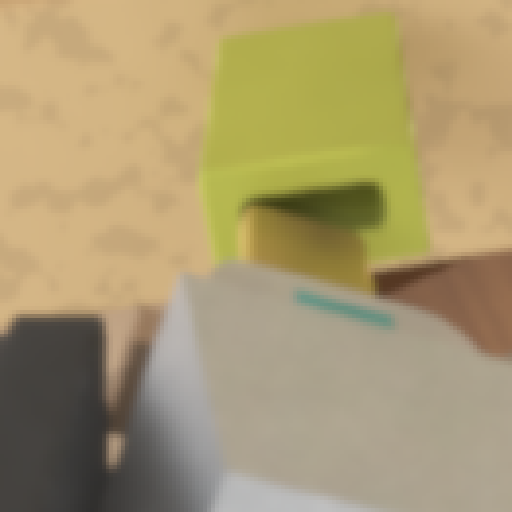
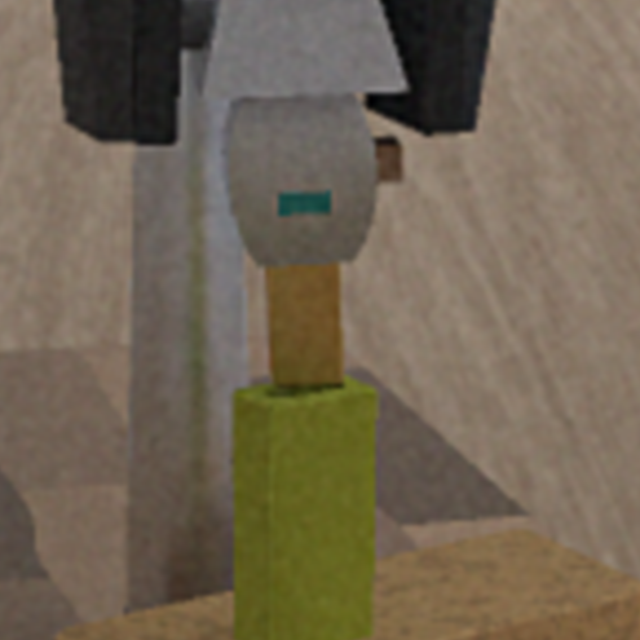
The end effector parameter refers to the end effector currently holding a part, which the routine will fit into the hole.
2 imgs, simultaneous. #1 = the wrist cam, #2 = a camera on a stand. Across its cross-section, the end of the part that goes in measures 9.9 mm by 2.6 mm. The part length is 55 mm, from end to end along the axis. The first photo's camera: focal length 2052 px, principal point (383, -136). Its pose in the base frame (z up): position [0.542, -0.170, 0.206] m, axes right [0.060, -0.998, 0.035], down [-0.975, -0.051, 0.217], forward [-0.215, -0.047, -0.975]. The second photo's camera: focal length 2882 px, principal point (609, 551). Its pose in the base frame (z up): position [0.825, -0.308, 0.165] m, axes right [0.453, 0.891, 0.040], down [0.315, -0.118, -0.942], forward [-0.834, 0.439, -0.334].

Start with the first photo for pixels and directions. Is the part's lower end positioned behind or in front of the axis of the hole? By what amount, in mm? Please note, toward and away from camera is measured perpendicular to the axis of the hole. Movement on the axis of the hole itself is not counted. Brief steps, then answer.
The first photo: tip at (302, 233), hole at (315, 215)
The second photo: tip at (307, 382), hole at (304, 388)
Let g be the gap along the axis, d the offset away from the first photo's camera, and s the offset to the right in the first photo
s ≈ -1.0 mm
In the first photo it looks 1.4 mm out along the axis: 0.38 g + 0.92 d + 0.01 s = 1.4
In the second photo it looks 0.8 mm out along the axis: 0.96 g + 0.26 d - 0.12 s = 0.8
Solving: g = 0.3 mm, d = 1.4 mm
Final answer: 1.4 mm behind

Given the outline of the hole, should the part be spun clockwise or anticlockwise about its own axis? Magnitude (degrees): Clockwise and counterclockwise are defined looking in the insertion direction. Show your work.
Across its tip, its midline runs from (244, 217) to (359, 249)
Matched to the hole, that would run from (242, 244) to (362, 223)
So it's rolled about 27° clockwise
Final answer: 27 degrees anticlockwise

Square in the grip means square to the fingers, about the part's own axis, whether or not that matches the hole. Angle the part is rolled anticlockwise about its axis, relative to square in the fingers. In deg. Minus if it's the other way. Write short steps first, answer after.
Across its tip, its midline runs from (244, 217) to (359, 249)
Square in the fingers, that would run from (242, 235) to (362, 232)
So it's rolled about 19° clockwise
Final answer: -19

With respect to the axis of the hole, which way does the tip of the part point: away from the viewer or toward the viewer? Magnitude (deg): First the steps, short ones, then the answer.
Tip at (302, 233)
30 mm back along its center line: (320, 424)
If it were straight, that would be at (300, 419)
The difference has a component of 5.9 px away from the viewer
At about 14.33 px/mm, that's 5.9 / 14.33 = 0.4 mm
Its tail end leans asin(0.4 / 30) = 1° that way, so its tip points toward the viewer
Final answer: 1 degree toward

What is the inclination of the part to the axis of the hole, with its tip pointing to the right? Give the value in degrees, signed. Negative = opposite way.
-2
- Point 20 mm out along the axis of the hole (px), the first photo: (316, 327)
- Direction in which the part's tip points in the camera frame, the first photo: [-0.08, -0.23, 0.97]
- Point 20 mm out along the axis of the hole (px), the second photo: (305, 241)
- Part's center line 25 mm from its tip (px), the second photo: (300, 198)
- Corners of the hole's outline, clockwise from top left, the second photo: (260, 391), (331, 378), (348, 385), (277, 398)
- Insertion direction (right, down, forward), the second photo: [-0.04, 0.94, 0.33]
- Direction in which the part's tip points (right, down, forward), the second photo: [0.00, 0.94, 0.34]
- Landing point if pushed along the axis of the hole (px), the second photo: (307, 384)
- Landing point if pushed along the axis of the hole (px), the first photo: (302, 232)
